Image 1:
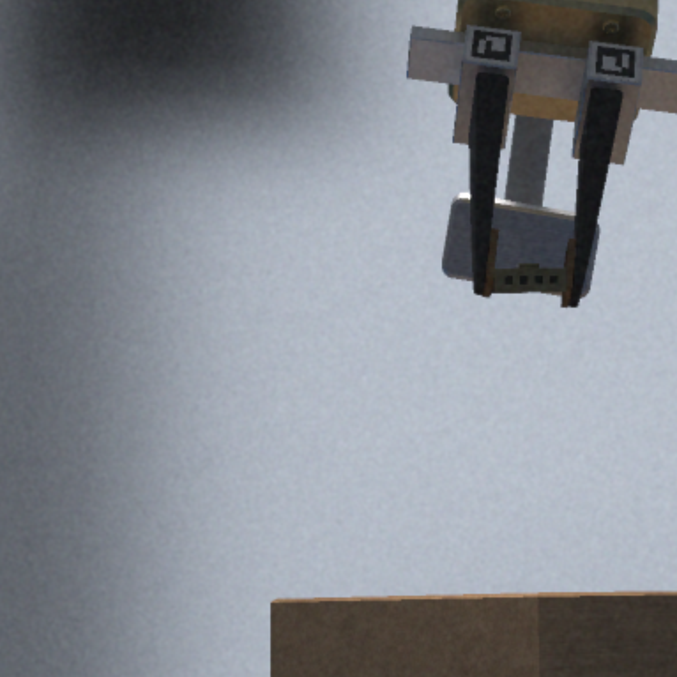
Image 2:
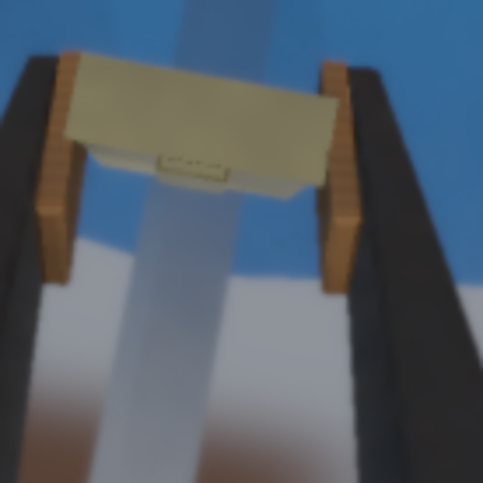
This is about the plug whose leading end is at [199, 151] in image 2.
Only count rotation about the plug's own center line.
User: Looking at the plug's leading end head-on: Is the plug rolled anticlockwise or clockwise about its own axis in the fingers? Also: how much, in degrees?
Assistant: anticlockwise, 8 degrees
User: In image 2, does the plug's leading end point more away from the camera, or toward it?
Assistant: away
